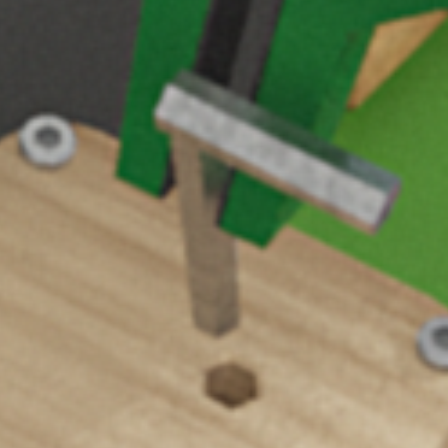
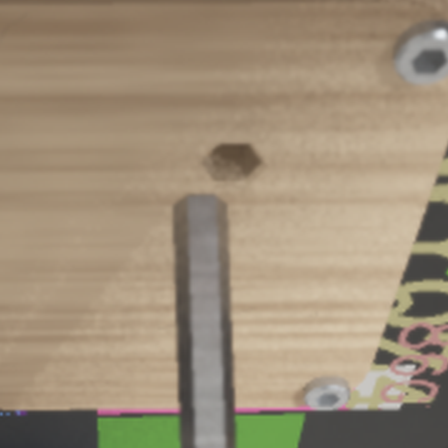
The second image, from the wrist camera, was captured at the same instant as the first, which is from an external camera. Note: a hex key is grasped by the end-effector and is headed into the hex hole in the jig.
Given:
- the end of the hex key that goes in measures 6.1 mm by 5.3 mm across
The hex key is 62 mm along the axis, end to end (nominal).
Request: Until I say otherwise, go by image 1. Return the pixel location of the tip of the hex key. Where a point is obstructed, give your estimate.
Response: (217, 314)

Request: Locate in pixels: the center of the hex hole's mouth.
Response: (231, 381)

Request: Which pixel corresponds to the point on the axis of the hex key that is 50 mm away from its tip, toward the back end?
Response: (200, 146)

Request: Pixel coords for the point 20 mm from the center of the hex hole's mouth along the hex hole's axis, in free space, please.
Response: (252, 276)

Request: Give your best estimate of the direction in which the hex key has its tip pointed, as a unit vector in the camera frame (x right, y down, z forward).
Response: [0.12, 0.20, 0.97]

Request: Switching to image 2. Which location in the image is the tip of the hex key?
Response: (199, 201)

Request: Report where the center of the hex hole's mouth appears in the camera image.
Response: (231, 166)

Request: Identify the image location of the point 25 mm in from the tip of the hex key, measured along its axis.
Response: (207, 427)

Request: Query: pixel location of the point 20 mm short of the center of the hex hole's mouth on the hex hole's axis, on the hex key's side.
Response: (240, 313)

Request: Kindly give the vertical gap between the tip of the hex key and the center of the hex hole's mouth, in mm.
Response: 7 mm

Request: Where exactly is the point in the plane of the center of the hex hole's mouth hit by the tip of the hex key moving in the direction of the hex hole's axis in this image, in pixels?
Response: (197, 151)

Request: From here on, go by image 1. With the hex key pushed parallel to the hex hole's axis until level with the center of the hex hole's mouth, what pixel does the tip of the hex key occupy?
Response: (210, 351)

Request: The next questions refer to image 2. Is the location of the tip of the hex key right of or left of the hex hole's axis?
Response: Left

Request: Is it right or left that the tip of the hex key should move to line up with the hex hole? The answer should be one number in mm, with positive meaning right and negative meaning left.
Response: 4

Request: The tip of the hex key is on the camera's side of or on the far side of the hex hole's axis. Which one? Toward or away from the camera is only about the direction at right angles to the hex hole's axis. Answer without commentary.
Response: Camera's side

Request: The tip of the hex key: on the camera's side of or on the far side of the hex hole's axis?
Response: Camera's side

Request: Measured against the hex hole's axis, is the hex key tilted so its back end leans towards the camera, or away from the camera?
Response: Away

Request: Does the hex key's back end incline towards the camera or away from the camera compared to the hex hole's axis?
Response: Away

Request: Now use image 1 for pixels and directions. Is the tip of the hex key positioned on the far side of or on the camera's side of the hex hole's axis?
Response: Far side

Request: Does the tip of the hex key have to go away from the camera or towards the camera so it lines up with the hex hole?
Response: Towards
